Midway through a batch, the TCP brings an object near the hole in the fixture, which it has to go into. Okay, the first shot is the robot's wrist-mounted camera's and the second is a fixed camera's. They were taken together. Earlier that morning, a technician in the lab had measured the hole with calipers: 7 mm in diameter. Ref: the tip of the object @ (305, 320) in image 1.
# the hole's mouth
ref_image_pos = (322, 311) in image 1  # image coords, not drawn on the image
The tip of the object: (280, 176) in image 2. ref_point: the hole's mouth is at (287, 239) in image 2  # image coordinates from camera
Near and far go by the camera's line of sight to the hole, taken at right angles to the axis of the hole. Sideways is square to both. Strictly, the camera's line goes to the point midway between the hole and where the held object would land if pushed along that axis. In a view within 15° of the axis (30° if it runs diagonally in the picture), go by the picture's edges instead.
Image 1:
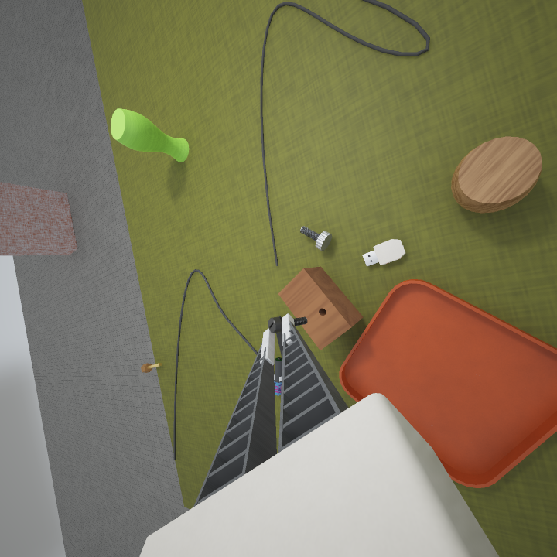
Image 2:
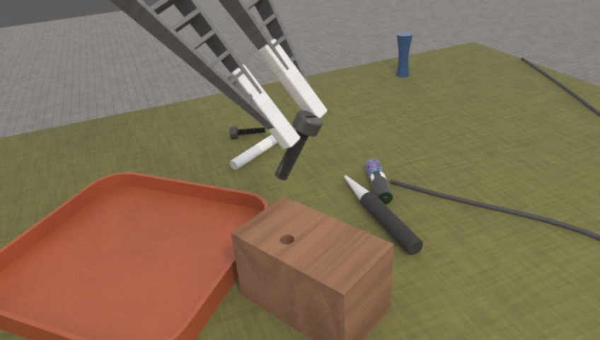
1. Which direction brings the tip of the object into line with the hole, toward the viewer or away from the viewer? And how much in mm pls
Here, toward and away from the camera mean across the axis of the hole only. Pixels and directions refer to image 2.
0.0 mm

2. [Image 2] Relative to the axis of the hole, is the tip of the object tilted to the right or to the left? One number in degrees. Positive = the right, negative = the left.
-29

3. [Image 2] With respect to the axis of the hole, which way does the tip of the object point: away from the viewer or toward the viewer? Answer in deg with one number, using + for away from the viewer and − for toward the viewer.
-1
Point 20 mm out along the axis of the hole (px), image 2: (283, 204)
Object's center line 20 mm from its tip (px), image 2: (300, 137)
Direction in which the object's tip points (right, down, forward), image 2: [-0.42, 0.80, 0.42]
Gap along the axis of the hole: 34.7 mm
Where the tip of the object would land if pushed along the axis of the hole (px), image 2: (287, 239)
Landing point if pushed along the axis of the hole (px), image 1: (322, 311)
